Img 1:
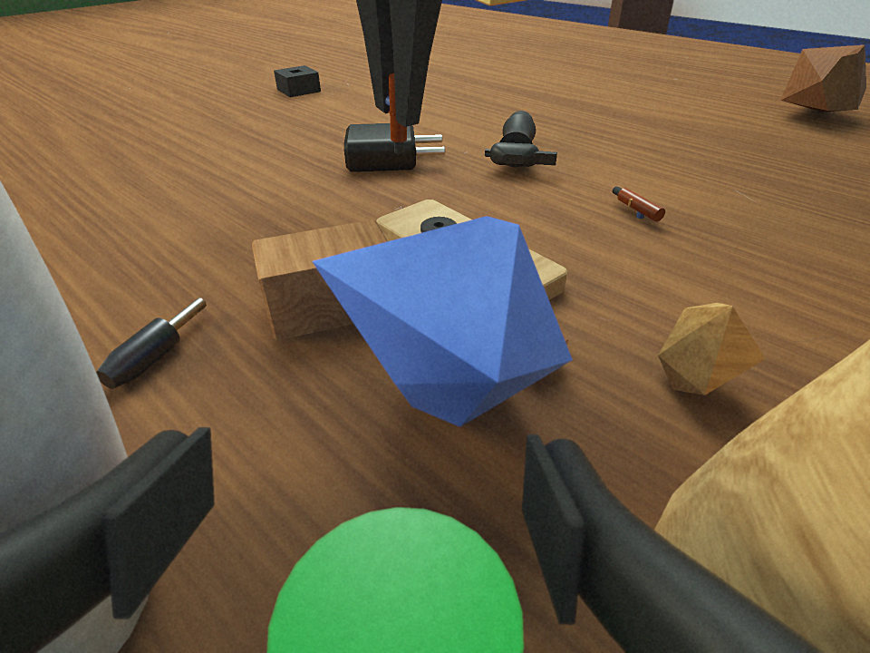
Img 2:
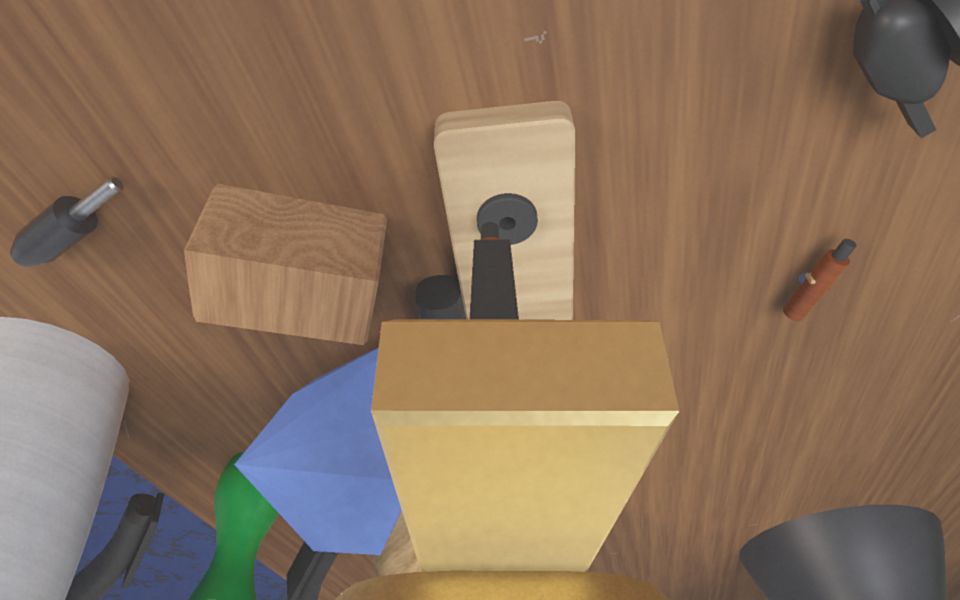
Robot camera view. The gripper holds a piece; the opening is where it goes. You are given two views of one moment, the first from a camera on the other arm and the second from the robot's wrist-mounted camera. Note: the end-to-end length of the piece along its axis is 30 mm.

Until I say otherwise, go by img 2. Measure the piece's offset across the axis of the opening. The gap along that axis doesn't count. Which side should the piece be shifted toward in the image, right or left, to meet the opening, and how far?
Right, 4.0 mm
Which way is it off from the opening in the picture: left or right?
Left
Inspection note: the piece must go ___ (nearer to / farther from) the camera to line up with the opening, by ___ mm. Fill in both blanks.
Farther from, 20.9 mm
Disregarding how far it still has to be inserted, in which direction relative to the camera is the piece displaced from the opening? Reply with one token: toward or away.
toward
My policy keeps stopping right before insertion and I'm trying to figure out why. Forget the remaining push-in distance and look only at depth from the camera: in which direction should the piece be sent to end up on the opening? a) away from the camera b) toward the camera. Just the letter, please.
a
